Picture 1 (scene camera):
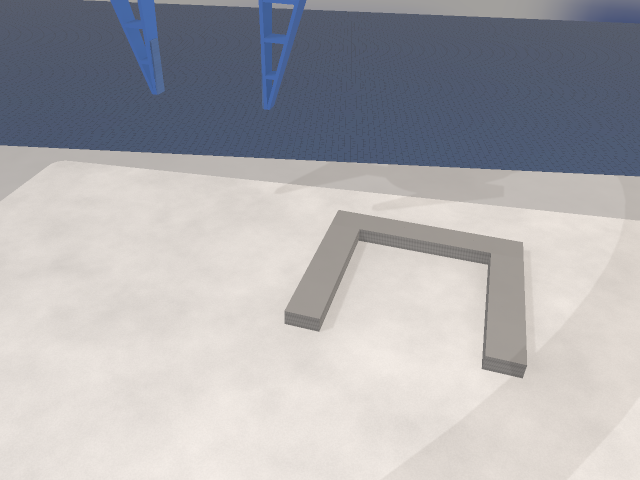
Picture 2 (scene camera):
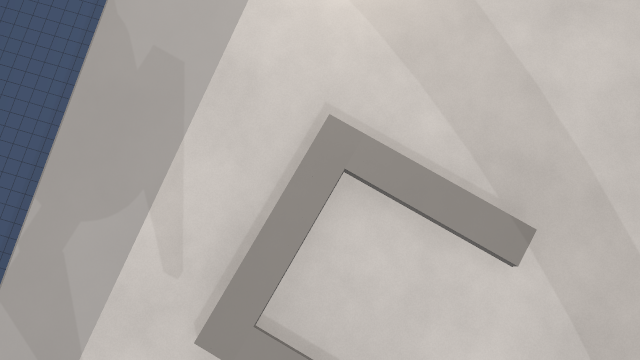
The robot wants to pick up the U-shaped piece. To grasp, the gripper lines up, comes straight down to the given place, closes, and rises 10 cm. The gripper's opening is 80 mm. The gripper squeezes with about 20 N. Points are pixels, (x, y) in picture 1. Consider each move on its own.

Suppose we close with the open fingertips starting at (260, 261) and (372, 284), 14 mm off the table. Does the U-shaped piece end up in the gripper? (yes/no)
no

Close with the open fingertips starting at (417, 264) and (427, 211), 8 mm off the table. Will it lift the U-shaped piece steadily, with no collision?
Yes.

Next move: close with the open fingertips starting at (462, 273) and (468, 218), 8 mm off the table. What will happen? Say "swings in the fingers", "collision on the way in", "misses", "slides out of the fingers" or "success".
success
